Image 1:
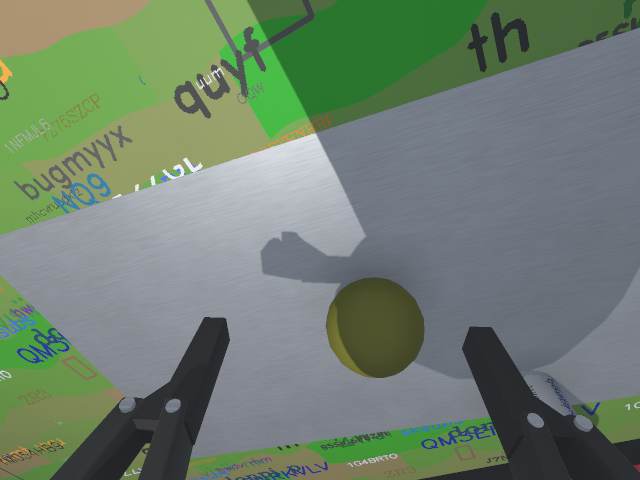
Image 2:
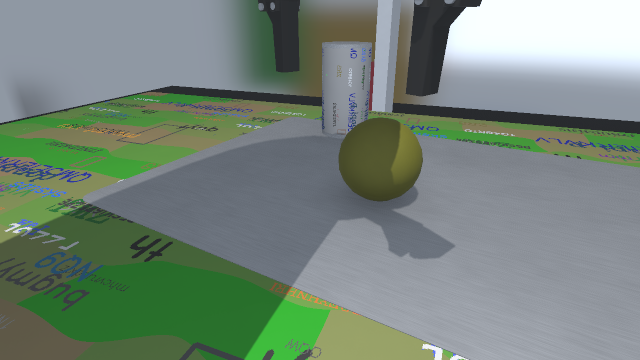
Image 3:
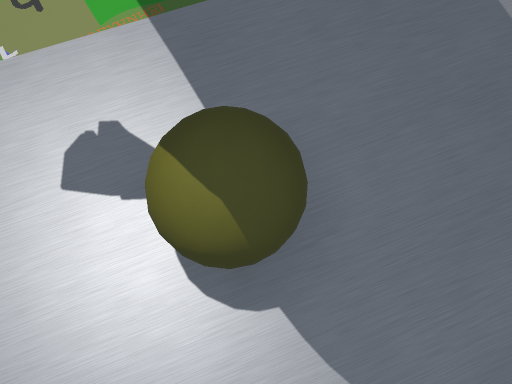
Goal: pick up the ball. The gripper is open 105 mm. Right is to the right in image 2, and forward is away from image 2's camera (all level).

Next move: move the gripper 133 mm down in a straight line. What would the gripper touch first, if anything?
The table
